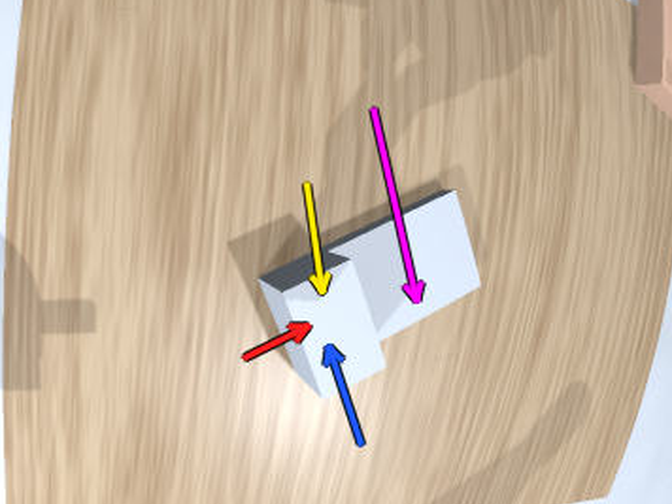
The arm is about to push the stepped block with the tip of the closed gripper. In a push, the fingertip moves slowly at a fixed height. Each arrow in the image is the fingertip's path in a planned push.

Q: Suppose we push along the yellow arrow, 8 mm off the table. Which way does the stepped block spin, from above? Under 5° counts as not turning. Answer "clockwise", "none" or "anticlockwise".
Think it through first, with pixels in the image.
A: The push goes from (306, 184) to (322, 291).
In the image, it goes mostly down.
The center of mass is at (359, 297).
The push's line passes left of the center of mass.
Pushing down, left of the center of mass, turns it counterclockwise.
Answer: anticlockwise
